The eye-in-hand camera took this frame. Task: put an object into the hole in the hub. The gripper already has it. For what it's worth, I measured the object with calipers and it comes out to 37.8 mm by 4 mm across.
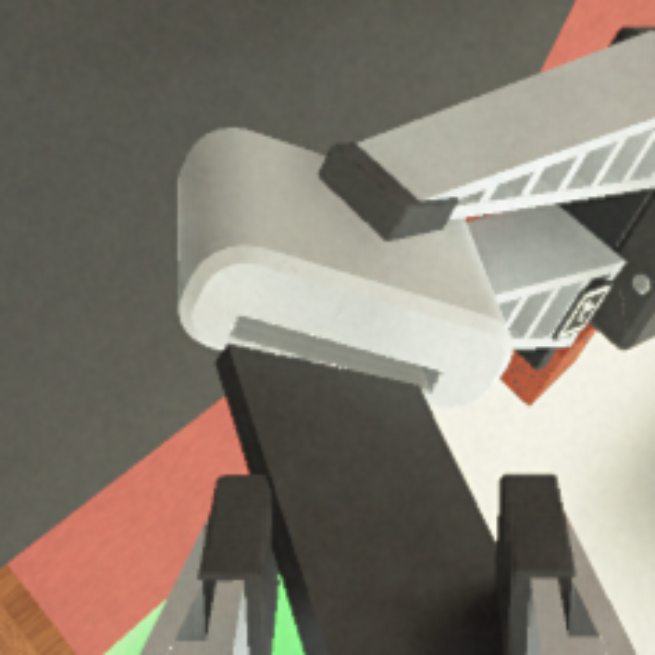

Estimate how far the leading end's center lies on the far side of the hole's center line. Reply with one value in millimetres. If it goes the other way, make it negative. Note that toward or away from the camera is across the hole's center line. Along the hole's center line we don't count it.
-5.5

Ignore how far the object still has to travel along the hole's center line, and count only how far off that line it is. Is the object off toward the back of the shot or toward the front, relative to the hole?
Toward the front

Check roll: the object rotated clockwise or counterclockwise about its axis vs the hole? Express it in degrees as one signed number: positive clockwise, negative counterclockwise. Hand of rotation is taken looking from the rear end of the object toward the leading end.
6

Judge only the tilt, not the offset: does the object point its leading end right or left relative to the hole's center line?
left

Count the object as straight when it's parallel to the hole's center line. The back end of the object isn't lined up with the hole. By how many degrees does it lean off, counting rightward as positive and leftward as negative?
+9°

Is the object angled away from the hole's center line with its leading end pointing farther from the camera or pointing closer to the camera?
closer

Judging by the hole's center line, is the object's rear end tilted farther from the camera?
yes

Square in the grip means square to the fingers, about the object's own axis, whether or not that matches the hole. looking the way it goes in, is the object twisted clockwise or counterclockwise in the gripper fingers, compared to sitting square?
clockwise

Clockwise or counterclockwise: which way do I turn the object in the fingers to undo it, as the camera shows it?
counterclockwise

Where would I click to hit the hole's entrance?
(338, 355)

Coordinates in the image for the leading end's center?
(321, 373)

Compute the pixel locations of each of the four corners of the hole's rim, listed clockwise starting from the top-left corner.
(240, 316), (442, 372), (430, 392), (228, 337)

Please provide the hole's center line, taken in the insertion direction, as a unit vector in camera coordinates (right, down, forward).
[-0.18, -0.42, 0.89]

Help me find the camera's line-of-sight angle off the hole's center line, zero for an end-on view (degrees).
41°

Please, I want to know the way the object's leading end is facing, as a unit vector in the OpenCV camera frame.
[-0.35, -0.48, 0.81]

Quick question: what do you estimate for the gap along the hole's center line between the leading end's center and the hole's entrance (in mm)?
9.5 mm

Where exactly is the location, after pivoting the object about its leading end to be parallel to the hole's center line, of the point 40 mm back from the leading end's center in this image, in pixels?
(357, 582)

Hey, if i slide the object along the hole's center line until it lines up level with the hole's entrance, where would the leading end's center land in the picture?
(315, 334)
